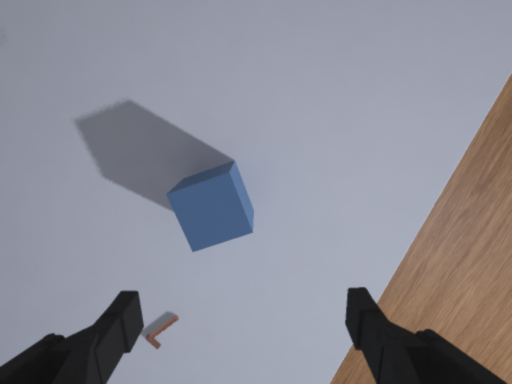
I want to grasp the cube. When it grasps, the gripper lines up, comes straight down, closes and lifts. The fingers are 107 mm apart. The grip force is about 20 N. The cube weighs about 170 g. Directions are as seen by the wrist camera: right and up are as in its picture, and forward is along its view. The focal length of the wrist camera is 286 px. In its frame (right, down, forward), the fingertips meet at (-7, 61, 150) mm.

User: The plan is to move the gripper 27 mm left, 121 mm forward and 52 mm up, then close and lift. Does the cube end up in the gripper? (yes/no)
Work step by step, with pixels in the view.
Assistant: Open fingertips: (163, 202) and (276, 200)
Their height above the table: 28 mm
Way in: clear.
The fingers overlap it by 29 mm from their tips.
Width at the pads: 64 mm
Once gripped, the pads press on it about 15° from head-on.
Weight: about 170 g
Center of mass: (215, 203), 1 mm horizontally from the middle of where it's gripped
The pads can hold that.
Answer: yes

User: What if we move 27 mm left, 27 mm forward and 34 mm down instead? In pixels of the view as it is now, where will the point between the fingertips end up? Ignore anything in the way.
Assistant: (201, 344)

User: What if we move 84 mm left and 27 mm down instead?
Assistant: (82, 359)

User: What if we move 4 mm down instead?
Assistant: (243, 315)

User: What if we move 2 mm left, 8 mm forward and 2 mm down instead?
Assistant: (240, 304)

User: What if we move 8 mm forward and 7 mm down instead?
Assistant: (244, 315)

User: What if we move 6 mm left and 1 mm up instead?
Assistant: (232, 306)

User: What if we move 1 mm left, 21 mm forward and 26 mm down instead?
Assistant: (243, 336)

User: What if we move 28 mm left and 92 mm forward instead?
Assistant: (214, 263)
